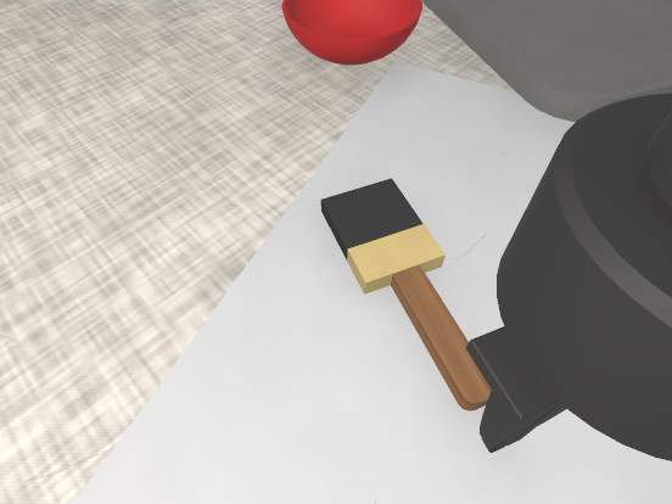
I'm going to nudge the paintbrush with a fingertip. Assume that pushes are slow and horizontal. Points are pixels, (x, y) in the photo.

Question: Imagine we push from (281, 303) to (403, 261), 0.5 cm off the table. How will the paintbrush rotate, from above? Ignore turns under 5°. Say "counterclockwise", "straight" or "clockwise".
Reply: straight
